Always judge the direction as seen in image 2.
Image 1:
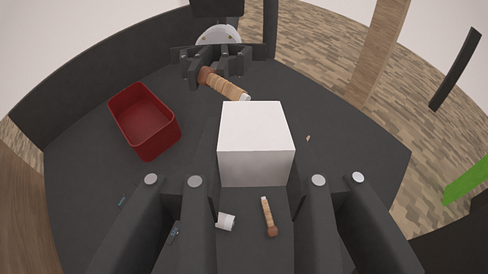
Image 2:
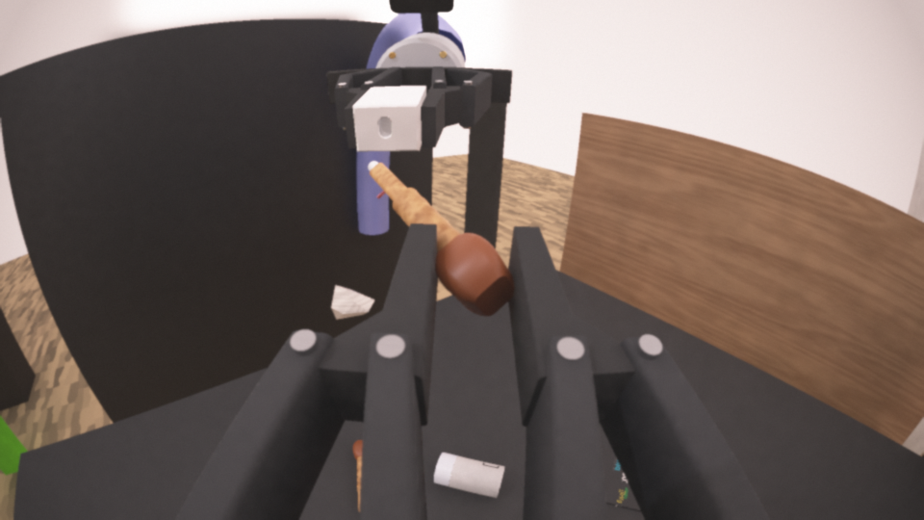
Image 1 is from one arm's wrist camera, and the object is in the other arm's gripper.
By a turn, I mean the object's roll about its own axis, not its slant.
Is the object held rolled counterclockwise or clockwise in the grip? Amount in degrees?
Counterclockwise, 29.7°
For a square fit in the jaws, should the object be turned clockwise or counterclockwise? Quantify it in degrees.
Clockwise, 29.7°
